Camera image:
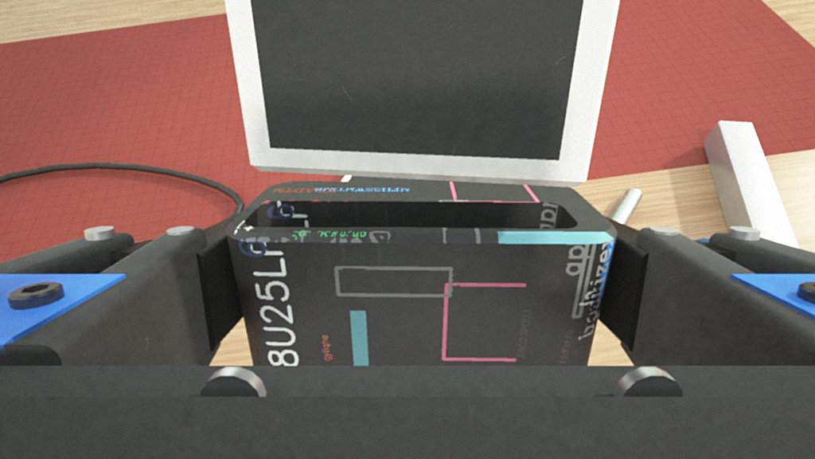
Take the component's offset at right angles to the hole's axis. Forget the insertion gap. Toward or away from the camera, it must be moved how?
Away from the camera
